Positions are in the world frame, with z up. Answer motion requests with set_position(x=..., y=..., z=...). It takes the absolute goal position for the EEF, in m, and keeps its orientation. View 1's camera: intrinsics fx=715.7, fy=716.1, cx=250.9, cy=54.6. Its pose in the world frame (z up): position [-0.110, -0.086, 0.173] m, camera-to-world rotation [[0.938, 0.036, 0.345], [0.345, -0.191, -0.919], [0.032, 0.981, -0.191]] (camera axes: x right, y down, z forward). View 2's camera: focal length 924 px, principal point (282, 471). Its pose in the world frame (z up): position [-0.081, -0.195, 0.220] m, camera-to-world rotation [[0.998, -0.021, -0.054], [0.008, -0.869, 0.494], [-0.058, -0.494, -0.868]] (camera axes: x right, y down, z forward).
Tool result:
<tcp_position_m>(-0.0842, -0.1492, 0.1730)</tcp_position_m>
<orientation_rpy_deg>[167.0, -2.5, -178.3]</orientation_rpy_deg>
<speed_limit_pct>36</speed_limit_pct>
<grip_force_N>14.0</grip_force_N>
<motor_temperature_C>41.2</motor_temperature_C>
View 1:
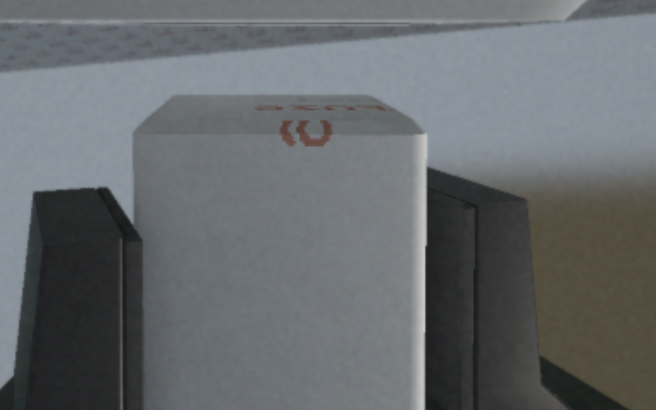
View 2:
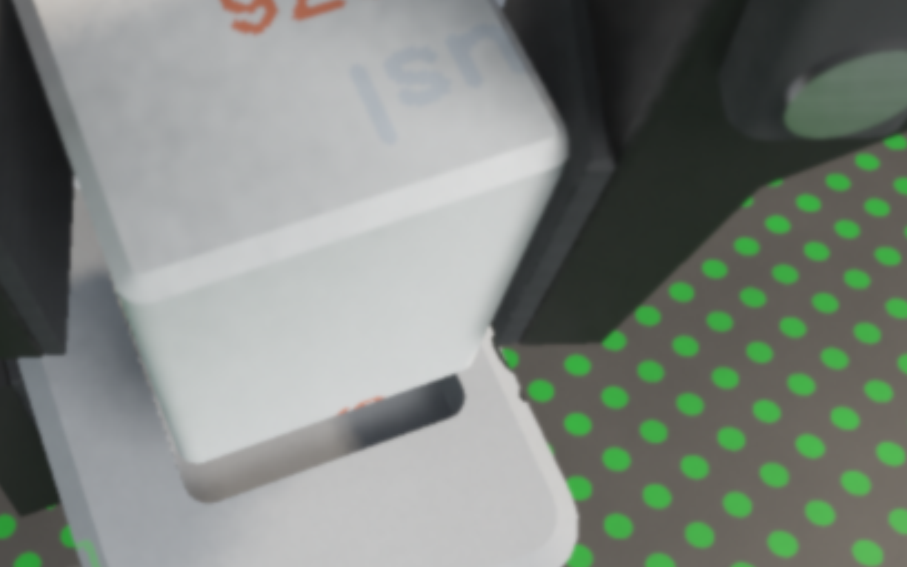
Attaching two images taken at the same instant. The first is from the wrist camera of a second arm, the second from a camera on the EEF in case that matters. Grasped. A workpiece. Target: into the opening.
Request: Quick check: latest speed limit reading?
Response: 36%
